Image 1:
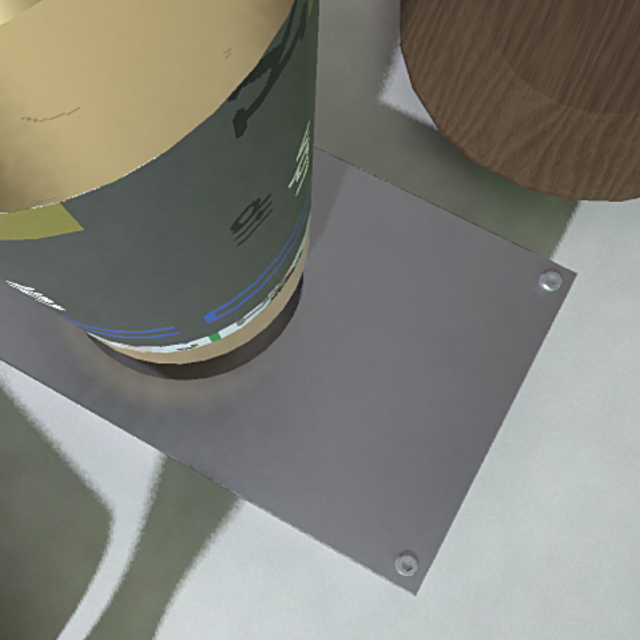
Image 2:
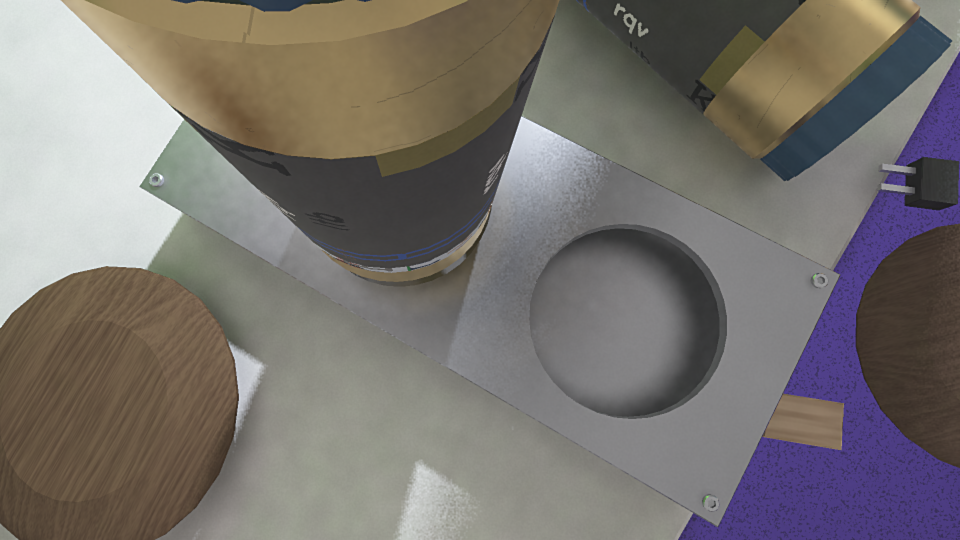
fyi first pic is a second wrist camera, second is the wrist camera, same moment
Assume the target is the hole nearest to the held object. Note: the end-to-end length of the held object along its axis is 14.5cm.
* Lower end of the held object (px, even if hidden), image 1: (177,237)
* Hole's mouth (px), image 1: (183,258)
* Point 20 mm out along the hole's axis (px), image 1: (181,233)
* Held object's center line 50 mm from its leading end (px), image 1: (131,151)
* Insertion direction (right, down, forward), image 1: [0.07, 0.17, 0.98]
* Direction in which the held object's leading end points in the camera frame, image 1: [0.21, 0.15, 0.97]
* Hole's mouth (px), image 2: (402,196)
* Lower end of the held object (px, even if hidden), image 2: (396,188)
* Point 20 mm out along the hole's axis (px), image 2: (388,178)
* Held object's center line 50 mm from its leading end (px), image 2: (380,122)
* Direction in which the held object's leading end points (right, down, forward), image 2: [-0.07, 0.18, 0.98]
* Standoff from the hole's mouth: 1.32 cm
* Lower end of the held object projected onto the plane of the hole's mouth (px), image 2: (404,200)
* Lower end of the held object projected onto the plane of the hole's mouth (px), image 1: (179,254)

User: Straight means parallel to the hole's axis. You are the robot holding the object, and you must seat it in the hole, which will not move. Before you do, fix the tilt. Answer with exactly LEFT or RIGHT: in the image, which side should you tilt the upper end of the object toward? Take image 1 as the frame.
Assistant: RIGHT

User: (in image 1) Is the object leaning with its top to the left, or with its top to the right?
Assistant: Top to the left

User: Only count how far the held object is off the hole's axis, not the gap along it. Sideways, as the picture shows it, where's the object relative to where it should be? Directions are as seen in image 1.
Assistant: Too far left

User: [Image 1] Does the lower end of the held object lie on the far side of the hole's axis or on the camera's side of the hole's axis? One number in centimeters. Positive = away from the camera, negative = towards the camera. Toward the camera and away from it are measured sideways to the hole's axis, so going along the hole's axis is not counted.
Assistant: 0.13

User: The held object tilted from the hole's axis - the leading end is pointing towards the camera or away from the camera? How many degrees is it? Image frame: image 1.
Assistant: 0 degrees

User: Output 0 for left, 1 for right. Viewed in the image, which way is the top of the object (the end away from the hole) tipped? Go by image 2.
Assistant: 1

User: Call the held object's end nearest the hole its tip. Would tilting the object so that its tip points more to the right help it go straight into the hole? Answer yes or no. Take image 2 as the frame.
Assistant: yes

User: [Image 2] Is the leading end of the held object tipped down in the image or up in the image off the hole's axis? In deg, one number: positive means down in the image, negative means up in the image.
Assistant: 1
